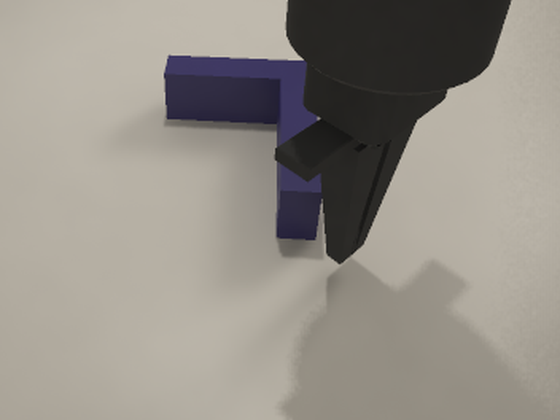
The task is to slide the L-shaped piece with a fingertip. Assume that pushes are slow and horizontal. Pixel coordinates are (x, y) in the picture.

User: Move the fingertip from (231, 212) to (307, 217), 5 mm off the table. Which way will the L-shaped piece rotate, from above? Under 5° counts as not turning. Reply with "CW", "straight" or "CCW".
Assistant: CCW

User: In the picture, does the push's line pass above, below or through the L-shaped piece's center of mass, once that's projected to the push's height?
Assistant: Below it

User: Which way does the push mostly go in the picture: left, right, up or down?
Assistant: right
